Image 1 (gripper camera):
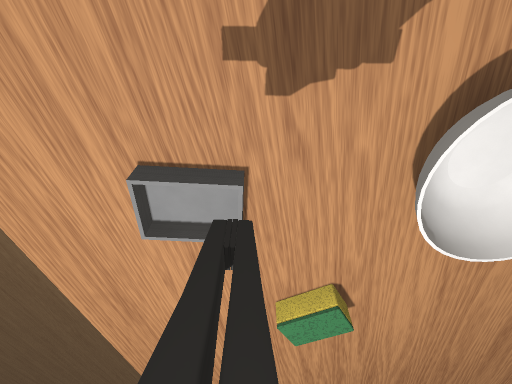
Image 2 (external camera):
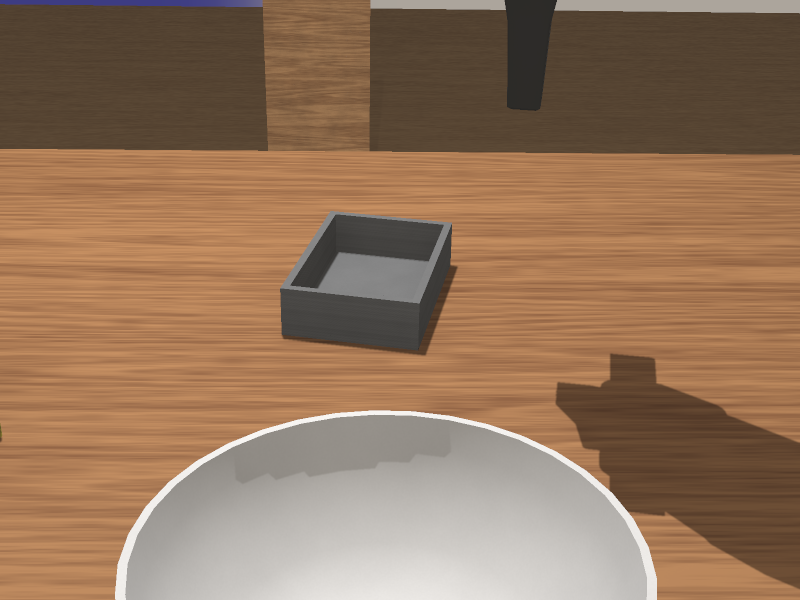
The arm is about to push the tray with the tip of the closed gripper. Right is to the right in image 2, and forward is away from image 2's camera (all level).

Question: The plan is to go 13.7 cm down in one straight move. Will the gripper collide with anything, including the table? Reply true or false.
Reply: true
